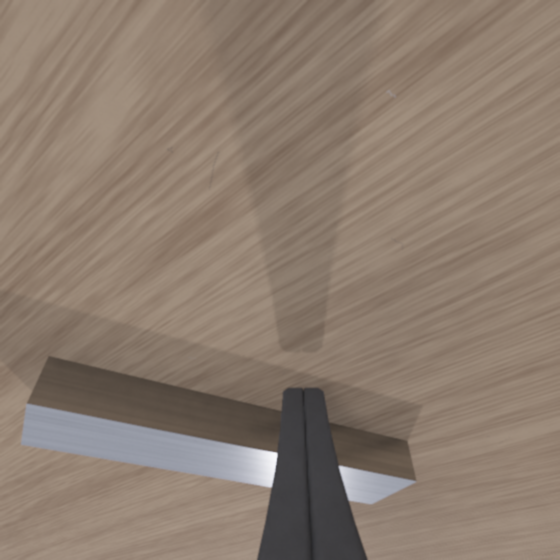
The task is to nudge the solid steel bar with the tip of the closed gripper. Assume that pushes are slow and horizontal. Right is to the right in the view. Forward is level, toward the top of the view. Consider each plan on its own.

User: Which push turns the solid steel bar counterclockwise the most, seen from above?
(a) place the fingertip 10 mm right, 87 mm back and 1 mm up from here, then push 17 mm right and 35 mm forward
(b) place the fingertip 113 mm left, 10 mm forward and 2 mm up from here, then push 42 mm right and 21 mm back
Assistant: (a)

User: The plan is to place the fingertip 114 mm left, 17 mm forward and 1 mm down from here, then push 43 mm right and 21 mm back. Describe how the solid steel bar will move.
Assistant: It slides along with almost no turn.

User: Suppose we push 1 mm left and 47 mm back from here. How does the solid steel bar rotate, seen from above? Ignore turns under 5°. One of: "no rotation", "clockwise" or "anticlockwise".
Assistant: clockwise

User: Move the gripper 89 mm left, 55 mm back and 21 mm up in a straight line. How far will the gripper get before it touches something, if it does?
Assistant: About 27 mm

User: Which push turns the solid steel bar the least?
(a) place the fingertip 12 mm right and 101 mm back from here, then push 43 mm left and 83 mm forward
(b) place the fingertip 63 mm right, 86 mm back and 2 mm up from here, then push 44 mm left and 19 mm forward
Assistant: (b)

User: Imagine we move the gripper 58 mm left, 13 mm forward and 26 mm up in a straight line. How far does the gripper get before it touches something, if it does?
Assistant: All the way
